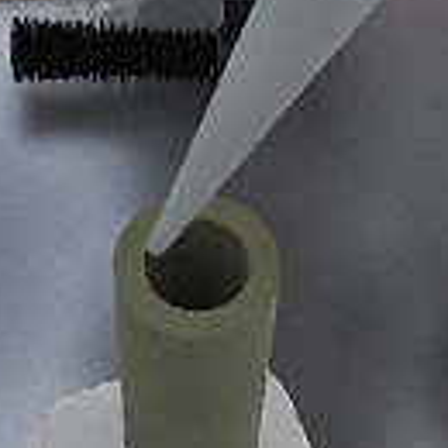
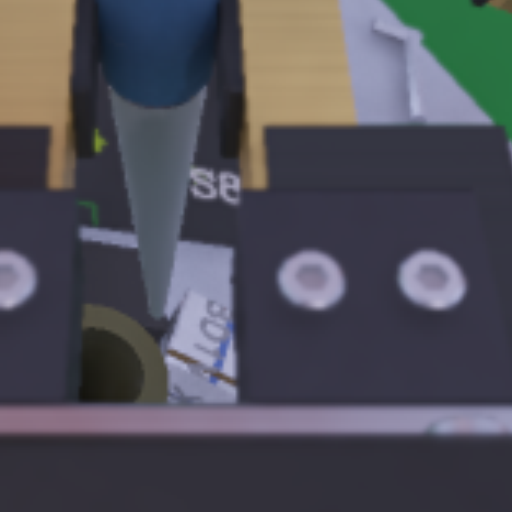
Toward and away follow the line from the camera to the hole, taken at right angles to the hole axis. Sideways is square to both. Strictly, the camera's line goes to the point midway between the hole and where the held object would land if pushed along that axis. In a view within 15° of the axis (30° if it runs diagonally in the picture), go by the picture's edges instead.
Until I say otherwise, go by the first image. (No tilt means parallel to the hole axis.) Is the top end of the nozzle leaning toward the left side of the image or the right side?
Right side
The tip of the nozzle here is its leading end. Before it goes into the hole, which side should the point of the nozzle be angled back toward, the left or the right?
It should be angled back toward the right.
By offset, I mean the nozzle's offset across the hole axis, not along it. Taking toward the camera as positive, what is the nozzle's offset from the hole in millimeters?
3.6 mm
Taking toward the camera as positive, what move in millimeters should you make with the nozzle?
-3.6 mm
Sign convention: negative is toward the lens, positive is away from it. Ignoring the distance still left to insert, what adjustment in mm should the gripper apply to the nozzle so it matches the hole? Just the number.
3.6
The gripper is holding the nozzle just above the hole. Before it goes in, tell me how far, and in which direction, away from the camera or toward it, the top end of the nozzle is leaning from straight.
4 degrees, away from the camera
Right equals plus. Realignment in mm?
4.5 mm
